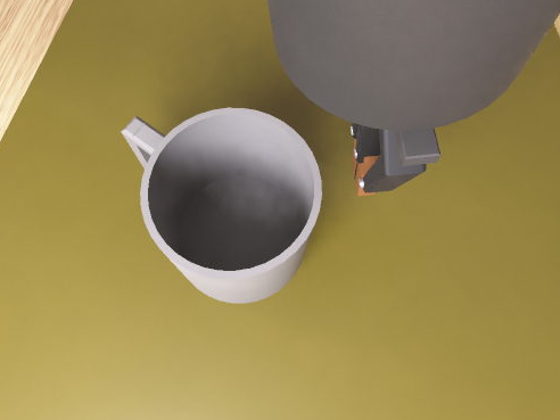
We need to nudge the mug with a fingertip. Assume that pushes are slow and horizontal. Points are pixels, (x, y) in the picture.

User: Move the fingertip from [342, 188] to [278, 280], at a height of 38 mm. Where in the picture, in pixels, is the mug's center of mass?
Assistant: [229, 211]

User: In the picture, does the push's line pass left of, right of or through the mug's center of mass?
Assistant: Right of it

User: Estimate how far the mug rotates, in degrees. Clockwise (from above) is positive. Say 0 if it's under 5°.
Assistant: 47
